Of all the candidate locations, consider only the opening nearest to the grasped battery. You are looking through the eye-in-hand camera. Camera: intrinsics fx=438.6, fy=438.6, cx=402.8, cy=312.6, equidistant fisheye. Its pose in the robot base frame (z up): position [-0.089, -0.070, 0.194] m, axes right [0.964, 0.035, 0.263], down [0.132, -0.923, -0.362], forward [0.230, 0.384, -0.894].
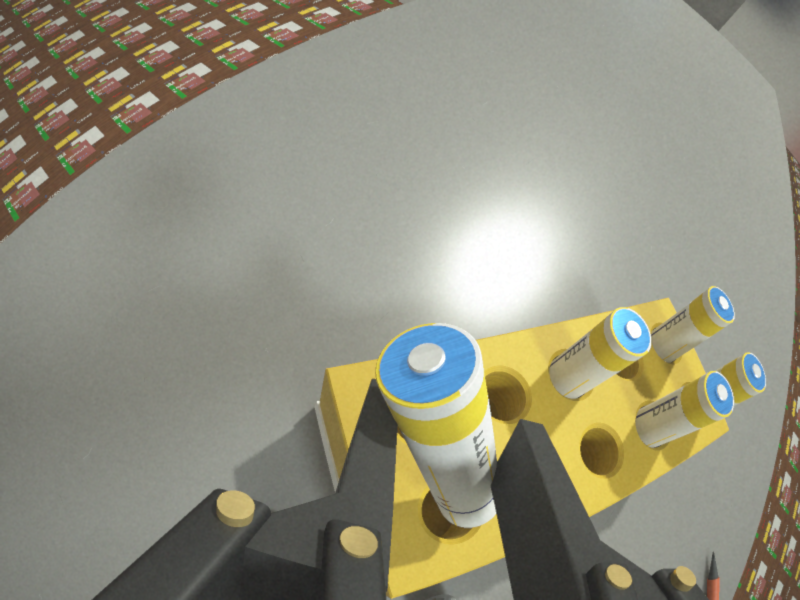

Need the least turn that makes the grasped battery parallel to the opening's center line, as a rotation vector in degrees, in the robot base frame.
[16, 26, -3]

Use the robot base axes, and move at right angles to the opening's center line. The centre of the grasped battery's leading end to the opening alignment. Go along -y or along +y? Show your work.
Move down in the image ≈ 2.2 mm, along [0.22, -0.97, 0.13]
Move farther from the camera ≈ -1.0 mm, along [0.98, 0.22, 0.01]
y: 2.2 × -0.97 + -1.0 × 0.22 = -2.4 mm
Answer: -y

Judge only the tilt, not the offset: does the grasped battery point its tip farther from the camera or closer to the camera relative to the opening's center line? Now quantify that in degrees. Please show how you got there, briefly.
Tip at (470, 498)
50 mm back along its center line: (441, 408)
If it were straight, that would be at (565, 468)
The difference has a component of 86.4 px closer to the camera
At about 4.65 px/mm, that's 86.4 / 4.65 = 18.6 mm
Its rear end leans asin(18.6 / 50) = 22° that way, so its tip points farther from the camera
Answer: 22° farther

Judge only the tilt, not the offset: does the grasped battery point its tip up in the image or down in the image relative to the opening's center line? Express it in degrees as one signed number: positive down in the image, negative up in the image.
+21

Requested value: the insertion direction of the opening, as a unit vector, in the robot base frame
[0.04, -0.13, -0.99]

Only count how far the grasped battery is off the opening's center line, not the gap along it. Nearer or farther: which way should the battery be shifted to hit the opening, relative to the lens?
Nearer

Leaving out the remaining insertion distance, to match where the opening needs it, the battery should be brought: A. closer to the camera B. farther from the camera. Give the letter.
A

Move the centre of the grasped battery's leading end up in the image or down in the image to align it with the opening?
down

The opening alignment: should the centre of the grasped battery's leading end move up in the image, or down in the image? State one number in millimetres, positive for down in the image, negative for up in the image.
+2.2
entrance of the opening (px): (452, 510)
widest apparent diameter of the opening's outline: 58 px
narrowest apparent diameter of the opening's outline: 57 px
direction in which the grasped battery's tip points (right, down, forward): [0.23, 0.69, 0.68]
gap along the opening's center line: 14.6 mm
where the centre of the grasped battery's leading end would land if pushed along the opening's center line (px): (453, 502)
